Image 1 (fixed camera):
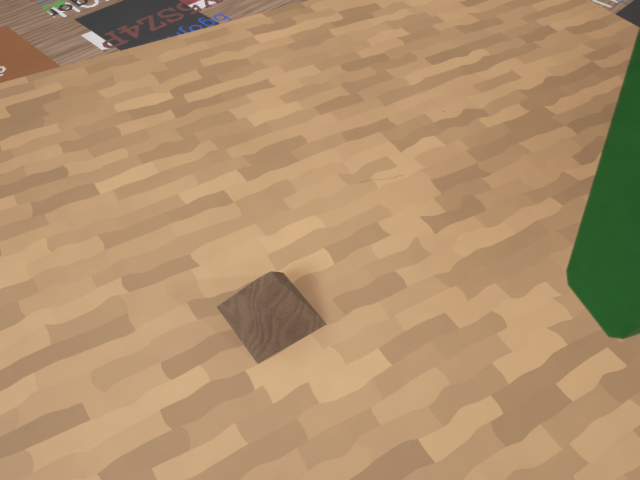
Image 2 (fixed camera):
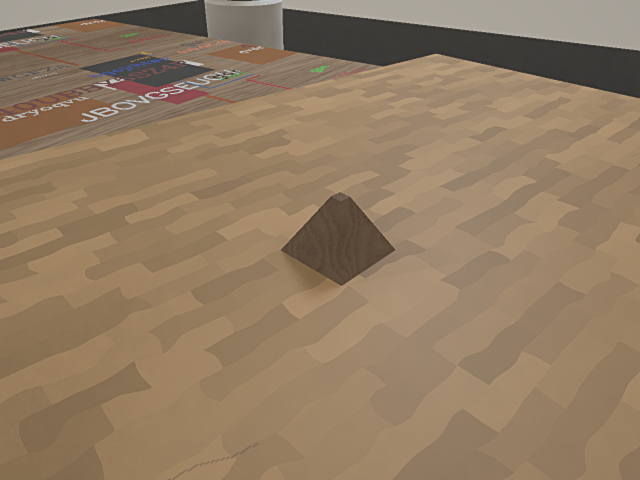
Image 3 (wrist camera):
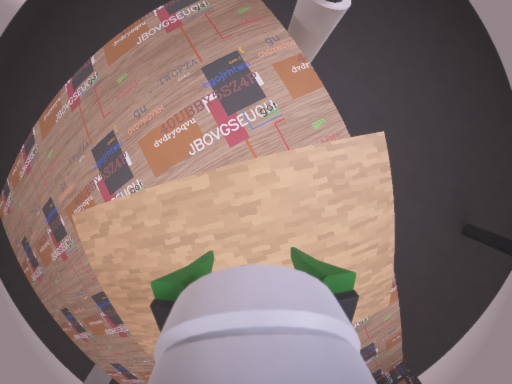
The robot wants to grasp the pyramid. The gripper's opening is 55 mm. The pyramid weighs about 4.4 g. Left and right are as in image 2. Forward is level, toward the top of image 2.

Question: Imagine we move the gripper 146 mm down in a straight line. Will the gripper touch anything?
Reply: Yes.
